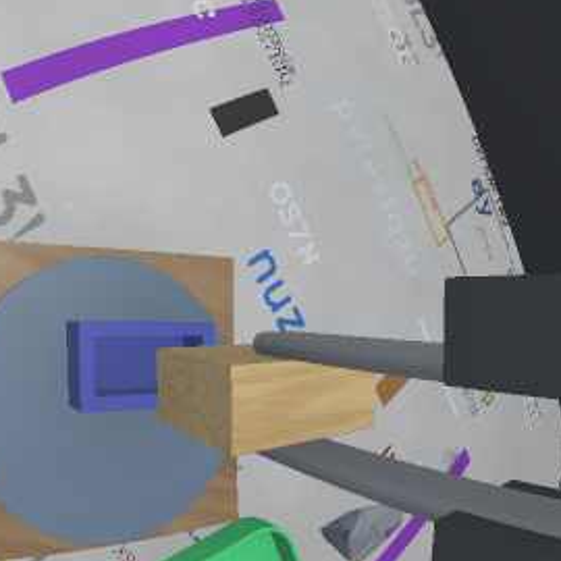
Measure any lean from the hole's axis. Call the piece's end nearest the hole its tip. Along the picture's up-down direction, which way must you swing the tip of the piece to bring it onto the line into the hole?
Downward
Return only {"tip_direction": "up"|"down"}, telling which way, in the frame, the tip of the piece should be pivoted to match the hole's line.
{"tip_direction": "down"}
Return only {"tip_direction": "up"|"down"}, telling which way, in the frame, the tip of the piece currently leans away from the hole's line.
{"tip_direction": "up"}
